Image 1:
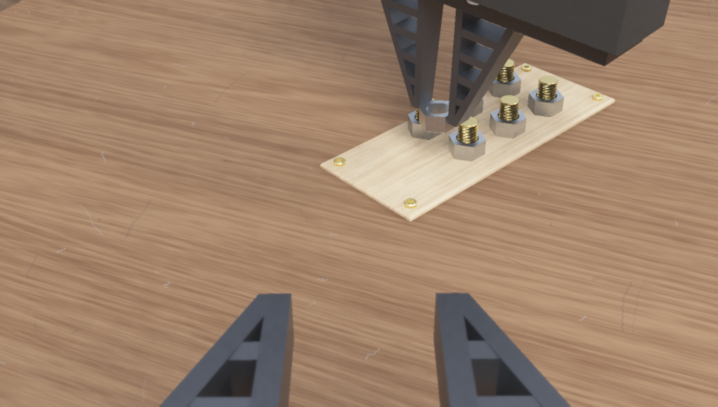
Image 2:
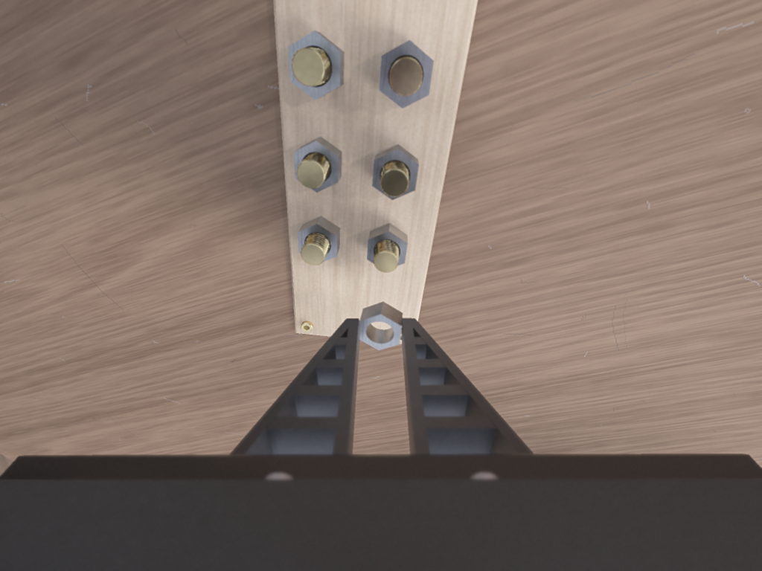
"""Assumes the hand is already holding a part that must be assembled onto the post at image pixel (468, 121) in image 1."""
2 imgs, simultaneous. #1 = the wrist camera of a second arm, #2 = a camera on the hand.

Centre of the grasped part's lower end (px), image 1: x=438, y=124
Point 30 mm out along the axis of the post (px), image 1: x=472, y=50
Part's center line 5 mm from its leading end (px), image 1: x=438, y=112
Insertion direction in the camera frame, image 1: [0.02, 0.81, 0.58]
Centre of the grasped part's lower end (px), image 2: x=382, y=319
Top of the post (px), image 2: x=385, y=262
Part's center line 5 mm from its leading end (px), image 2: x=380, y=329
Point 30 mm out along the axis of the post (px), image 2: x=380, y=324
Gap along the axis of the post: 6 mm
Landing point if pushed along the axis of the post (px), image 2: x=383, y=308
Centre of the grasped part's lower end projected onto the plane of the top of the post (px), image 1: x=438, y=138
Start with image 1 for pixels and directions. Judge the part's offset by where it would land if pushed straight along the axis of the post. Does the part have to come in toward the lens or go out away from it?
out
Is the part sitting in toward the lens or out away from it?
in
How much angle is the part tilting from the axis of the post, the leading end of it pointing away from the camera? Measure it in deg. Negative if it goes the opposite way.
-1.9
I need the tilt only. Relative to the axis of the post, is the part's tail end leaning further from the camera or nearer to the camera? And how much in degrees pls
1.9° further
